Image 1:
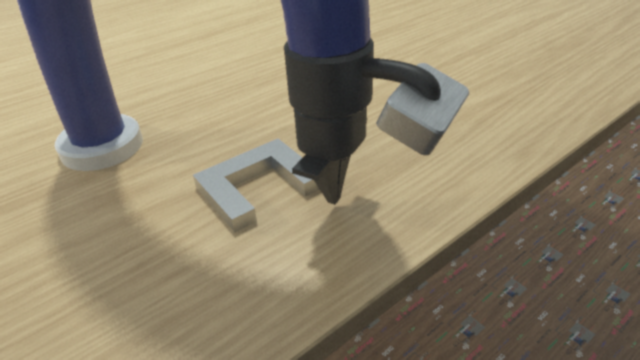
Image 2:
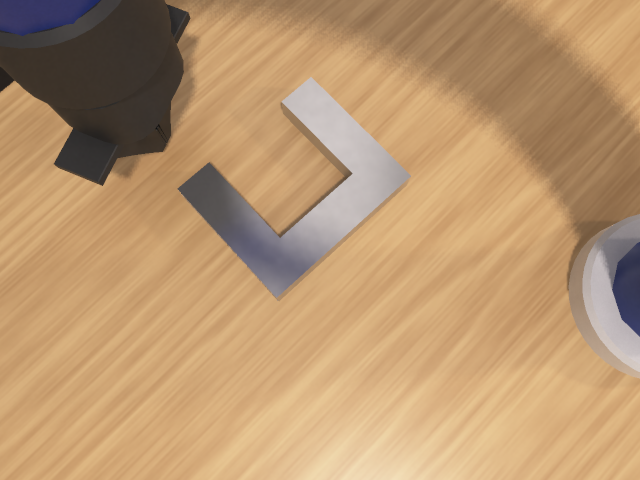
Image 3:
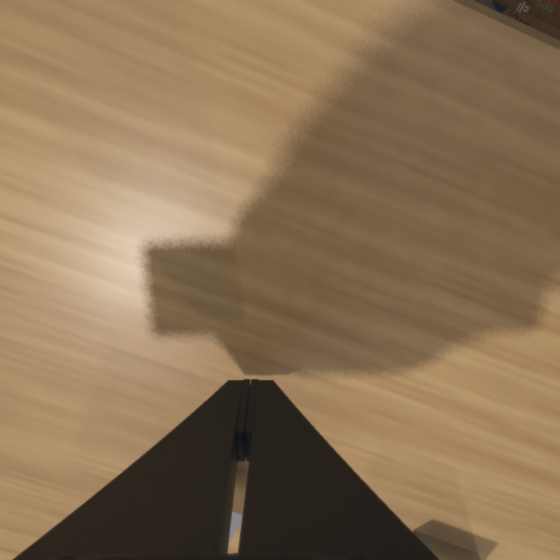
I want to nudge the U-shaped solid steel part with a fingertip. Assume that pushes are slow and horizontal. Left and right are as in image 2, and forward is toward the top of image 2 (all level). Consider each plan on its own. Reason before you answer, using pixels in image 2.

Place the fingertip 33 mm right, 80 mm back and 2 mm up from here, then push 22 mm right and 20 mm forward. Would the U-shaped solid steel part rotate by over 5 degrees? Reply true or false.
Center of mass: (303, 196)
Path: (212, 278) to (253, 242)
Looking along the push, its line passes 2 mm right of the center of mass.
That leaves almost no lever to turn it.
Answer: false

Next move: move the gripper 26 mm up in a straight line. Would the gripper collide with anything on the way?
Path of the gripper's tip: (161, 141) to (147, 122)
Height above the table: 9 mm to 35 mm
Nothing is in the way.
Answer: No
